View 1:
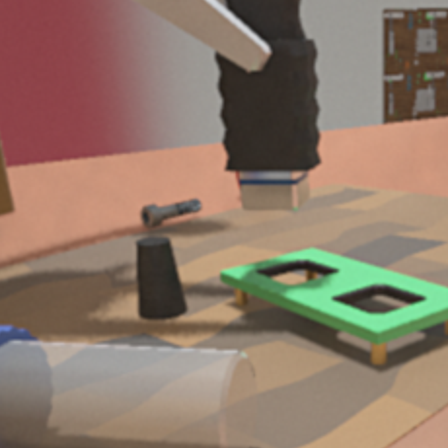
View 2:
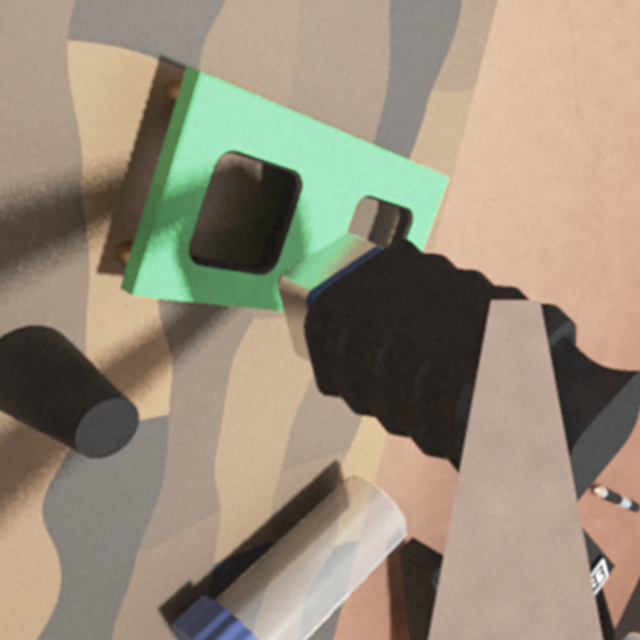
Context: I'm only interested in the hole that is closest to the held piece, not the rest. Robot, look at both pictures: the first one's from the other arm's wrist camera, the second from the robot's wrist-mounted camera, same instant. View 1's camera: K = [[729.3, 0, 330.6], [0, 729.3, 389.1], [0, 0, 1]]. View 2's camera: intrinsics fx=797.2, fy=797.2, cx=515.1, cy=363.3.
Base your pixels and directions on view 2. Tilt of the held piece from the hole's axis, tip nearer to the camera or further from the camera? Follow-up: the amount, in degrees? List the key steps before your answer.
Tip at x=321, y=293
50 mm back along its center line: x=518, y=395
If it were straight, that would be at x=518, y=395
The difference has a component of 0.0 px further from the camera
At about 2.28 px/mm, that's 0.0 / 2.28 = 0.0 mm
Its rear end leans asin(0.0 / 50) = 0° that way
Answer: 0°
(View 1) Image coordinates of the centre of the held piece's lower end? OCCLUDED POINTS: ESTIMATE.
x=276, y=204
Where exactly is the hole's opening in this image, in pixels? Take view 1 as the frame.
x=297, y=270
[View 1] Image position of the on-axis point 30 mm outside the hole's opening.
x=293, y=190
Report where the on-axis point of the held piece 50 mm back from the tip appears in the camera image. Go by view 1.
x=266, y=50
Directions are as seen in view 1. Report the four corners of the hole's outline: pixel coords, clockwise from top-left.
x=254, y=271, x=302, y=258, x=341, y=270, x=291, y=284
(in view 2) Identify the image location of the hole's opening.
x=248, y=216
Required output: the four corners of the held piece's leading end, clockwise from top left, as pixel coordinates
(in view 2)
x=275, y=278, x=348, y=231, x=361, y=306, x=294, y=354
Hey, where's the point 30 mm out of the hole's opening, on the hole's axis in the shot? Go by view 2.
x=347, y=264
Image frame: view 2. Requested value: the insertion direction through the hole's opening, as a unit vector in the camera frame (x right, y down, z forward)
[-0.81, -0.40, 0.43]
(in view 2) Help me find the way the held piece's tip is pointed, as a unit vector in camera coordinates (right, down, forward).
[-0.81, -0.40, 0.43]
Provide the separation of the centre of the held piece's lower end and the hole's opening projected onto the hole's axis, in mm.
26.3 mm
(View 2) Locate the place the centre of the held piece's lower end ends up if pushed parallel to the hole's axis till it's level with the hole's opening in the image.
x=237, y=249
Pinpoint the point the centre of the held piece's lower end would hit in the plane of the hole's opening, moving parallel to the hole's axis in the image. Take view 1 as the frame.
x=280, y=275
